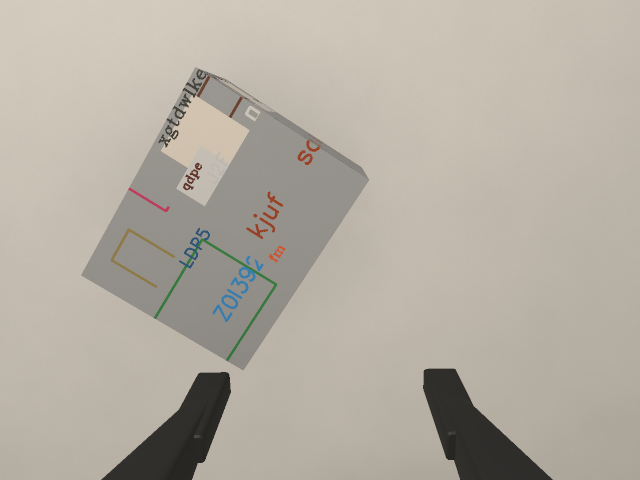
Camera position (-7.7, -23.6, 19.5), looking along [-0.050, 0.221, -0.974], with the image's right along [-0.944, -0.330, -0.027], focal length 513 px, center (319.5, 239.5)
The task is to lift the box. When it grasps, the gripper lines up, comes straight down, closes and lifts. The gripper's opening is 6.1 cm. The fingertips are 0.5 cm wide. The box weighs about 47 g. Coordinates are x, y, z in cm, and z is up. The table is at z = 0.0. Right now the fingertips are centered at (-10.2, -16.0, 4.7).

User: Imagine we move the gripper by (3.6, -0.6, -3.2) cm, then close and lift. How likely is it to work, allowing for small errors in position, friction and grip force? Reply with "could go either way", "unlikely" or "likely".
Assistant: unlikely

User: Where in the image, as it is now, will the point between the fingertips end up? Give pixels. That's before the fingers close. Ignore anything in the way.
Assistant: (240, 293)
